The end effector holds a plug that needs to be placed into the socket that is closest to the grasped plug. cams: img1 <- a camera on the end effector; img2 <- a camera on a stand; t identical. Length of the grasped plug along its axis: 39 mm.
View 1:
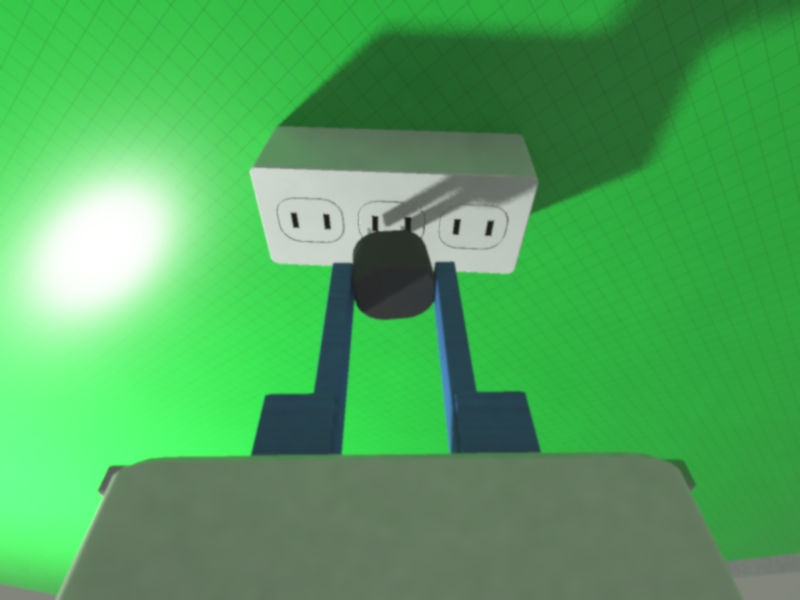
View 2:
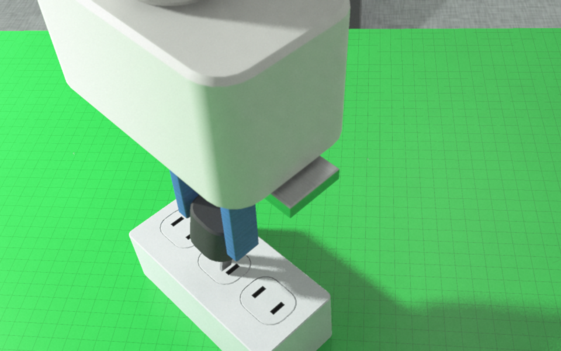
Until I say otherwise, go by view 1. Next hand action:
Swing the plug's back end 8.3° left and 7.3° to the far side, pivoting on its leading end. Shift the plug 1.8 mm right and 2.7 mm to the near side. Then slide it straight in.
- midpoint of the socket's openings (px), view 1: (391, 224)
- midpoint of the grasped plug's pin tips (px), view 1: (385, 233)
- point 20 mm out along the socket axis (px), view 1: (388, 257)
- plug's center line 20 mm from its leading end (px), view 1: (390, 262)
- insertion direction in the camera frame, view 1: [0.06, -0.70, 0.71]
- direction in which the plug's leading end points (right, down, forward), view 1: [-0.10, -0.62, 0.78]
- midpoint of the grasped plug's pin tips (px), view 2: (216, 259)
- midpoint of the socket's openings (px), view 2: (224, 262)
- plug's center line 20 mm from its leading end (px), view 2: (218, 235)
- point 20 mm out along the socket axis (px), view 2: (218, 236)
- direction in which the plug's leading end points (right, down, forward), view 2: [-0.11, 0.66, 0.74]
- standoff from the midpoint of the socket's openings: 2.8 mm
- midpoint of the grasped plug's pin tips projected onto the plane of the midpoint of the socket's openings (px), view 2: (217, 262)
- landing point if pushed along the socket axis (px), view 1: (386, 229)

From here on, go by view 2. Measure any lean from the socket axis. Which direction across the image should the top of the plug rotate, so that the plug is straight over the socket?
Left
